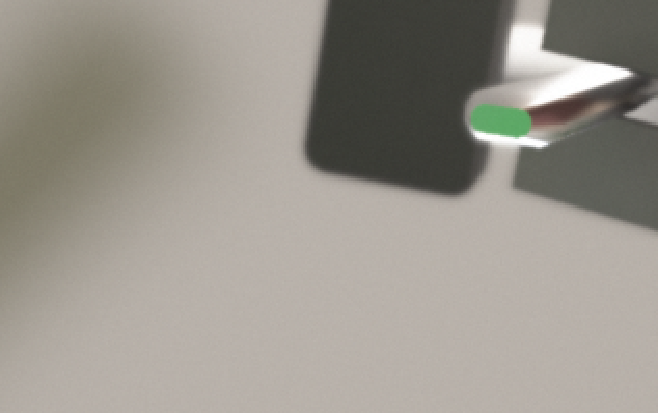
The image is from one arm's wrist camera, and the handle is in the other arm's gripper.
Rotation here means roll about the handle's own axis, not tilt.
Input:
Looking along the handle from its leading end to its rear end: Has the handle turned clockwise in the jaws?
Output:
no
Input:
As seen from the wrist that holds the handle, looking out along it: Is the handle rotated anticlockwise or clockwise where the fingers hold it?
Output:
clockwise
